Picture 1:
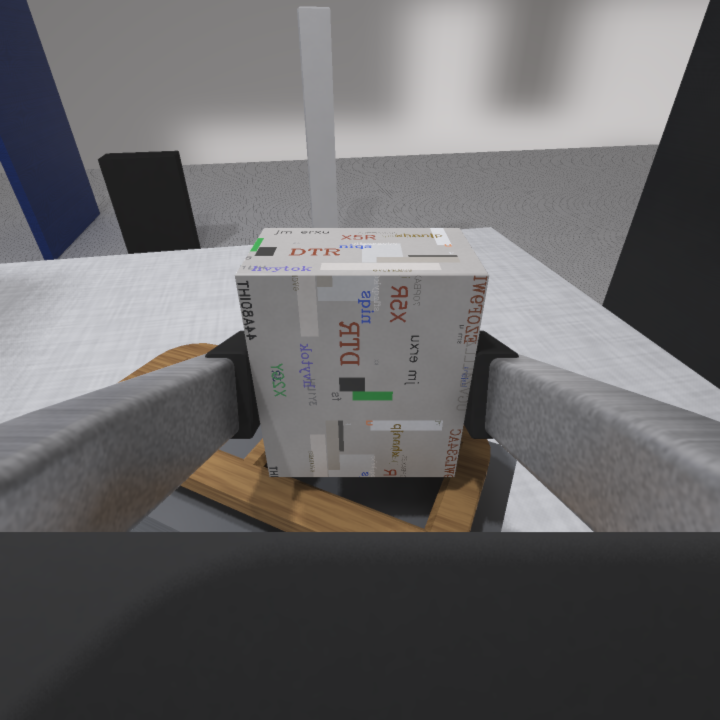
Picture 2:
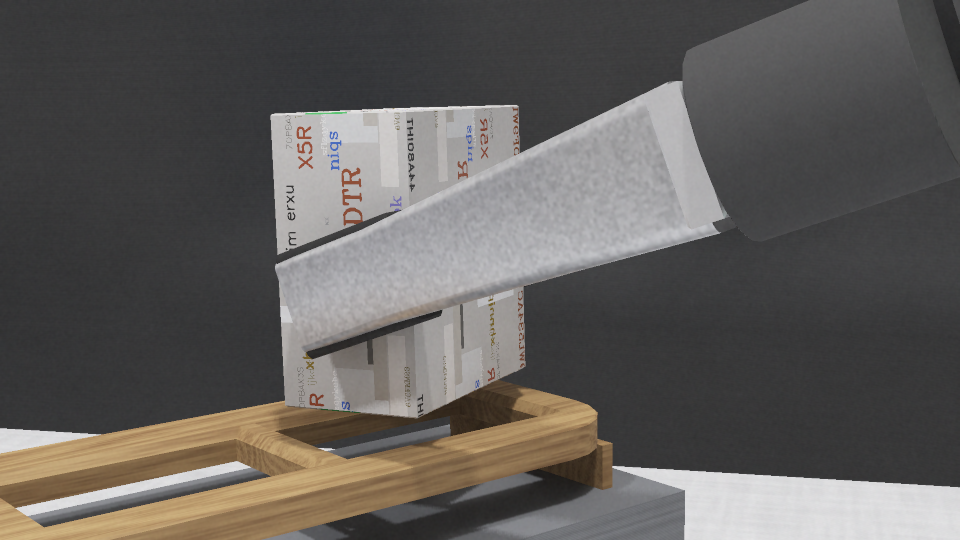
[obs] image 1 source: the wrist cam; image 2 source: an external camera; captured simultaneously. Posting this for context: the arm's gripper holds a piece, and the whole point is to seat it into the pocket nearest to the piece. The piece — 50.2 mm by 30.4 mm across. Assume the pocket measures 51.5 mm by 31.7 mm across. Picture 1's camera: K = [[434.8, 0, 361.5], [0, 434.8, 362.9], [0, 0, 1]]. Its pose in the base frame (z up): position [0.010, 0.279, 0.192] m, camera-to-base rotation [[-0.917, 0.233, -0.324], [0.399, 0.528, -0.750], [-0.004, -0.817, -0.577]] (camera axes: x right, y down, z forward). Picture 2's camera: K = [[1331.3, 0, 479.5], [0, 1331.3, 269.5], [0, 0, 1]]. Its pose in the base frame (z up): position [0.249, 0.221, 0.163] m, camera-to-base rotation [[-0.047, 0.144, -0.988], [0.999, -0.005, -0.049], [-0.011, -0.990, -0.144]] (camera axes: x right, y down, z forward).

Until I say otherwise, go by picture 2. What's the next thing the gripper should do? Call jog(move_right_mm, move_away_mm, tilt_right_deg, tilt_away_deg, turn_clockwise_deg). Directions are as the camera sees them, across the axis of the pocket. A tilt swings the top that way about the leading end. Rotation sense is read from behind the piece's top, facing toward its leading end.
jog(-0.5, 0.0, 1, -1, 25)
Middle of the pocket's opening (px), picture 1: (361, 453)
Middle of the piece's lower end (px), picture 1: (362, 438)
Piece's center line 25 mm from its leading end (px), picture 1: (362, 370)
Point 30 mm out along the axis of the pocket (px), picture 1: (360, 375)
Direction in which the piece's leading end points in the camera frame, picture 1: [0.00, 0.83, 0.56]
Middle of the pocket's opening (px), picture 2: (410, 417)
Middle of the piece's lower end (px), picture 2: (411, 386)
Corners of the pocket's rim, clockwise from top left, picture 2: (267, 423), (459, 385), (549, 410), (350, 455)
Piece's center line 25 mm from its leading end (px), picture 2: (407, 269)
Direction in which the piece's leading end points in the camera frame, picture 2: [0.03, 0.99, 0.13]
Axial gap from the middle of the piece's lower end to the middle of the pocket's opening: 6.7 mm
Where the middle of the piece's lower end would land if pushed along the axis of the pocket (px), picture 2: (412, 417)
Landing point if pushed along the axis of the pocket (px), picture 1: (362, 454)

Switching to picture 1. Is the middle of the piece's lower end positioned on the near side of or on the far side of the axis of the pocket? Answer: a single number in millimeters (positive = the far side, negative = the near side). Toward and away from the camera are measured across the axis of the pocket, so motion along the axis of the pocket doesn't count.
-0.4
